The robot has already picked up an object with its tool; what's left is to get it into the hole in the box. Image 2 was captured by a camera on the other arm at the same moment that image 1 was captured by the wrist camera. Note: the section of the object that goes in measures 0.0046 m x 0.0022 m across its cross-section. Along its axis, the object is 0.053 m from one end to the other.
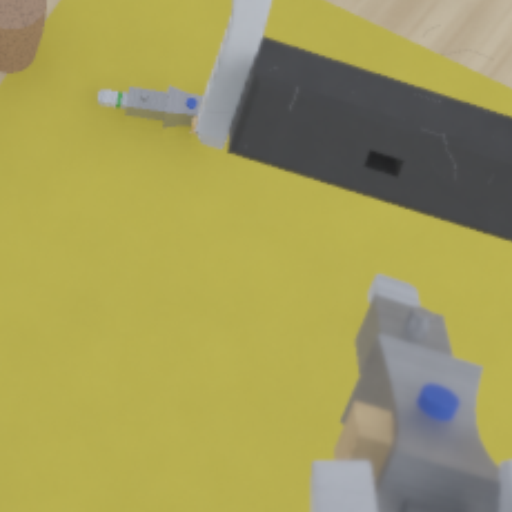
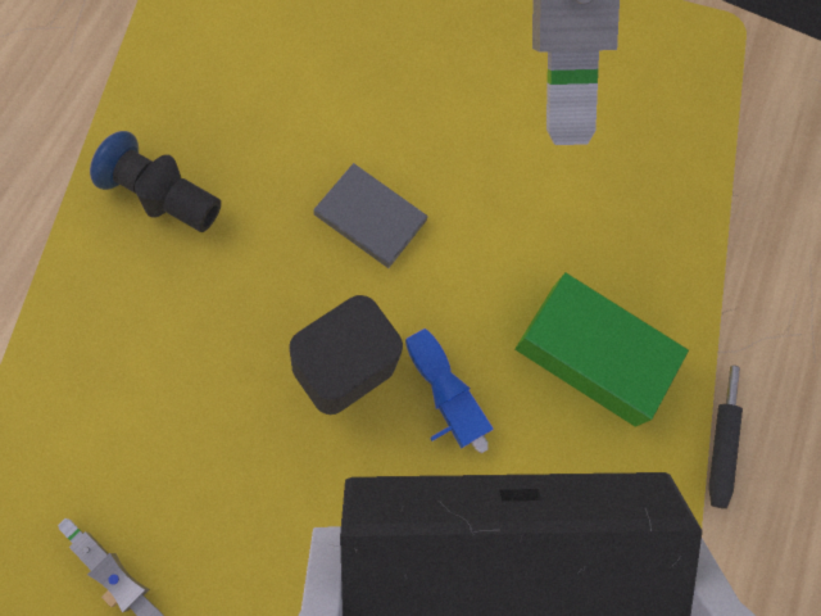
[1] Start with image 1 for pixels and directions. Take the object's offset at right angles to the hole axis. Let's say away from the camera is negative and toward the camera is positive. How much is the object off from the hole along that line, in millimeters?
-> +3.8 mm

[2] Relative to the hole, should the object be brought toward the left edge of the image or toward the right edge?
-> It should be brought toward the right edge.
